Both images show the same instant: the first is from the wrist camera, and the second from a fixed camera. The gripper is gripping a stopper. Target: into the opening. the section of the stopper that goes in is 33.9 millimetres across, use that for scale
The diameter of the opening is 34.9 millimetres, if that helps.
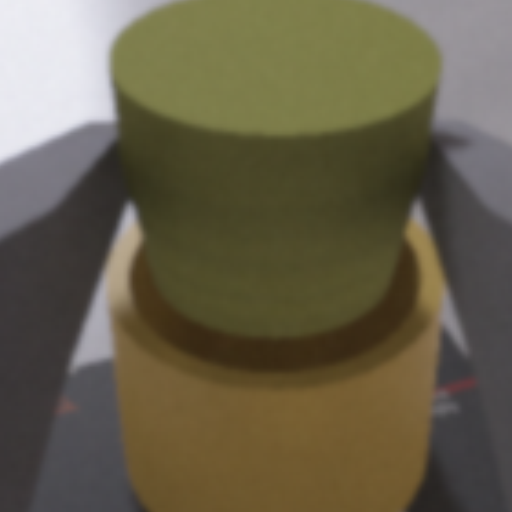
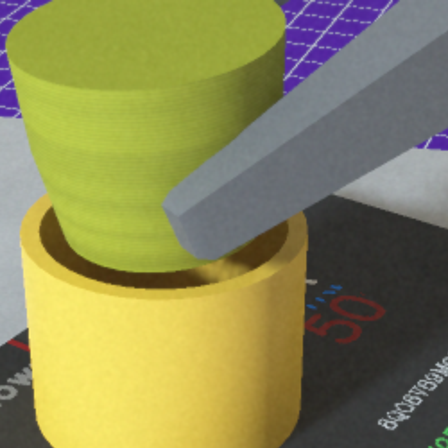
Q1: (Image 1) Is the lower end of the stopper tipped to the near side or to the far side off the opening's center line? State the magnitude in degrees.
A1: 4 deg to the near side

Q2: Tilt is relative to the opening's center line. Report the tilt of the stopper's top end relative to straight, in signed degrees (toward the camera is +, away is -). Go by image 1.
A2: -4°

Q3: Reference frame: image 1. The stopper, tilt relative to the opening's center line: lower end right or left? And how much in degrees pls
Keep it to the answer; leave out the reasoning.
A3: 1 deg left

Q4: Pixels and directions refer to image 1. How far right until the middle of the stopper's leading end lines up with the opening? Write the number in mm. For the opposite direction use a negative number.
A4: 0.4

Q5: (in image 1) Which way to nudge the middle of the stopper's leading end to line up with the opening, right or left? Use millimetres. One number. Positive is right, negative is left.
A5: 0.4
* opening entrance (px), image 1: (274, 271)
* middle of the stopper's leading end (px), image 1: (271, 263)
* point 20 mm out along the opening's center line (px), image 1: (274, 130)
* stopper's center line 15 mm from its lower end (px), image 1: (273, 153)
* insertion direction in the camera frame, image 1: [0.01, 0.81, 0.59]
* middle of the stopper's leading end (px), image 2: (165, 219)
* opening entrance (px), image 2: (164, 225)
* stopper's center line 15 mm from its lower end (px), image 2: (154, 120)
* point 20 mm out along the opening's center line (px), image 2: (160, 90)
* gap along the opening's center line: 1.2 mm
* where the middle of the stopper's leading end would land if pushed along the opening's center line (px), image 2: (165, 226)
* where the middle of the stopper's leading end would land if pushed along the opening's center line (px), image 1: (271, 270)
